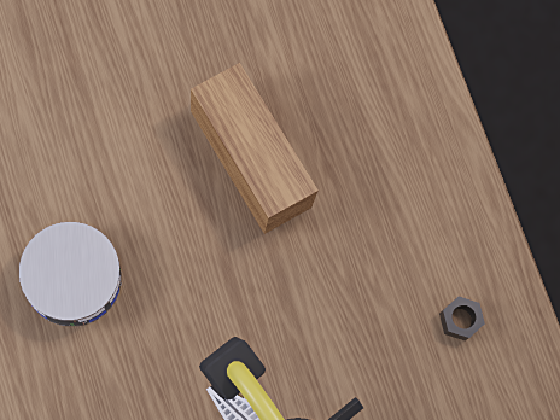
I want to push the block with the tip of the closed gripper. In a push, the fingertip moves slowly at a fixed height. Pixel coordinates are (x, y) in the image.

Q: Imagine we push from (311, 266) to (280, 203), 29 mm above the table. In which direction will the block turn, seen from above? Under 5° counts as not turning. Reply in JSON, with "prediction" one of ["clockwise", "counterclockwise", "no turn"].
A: {"prediction": "no turn"}
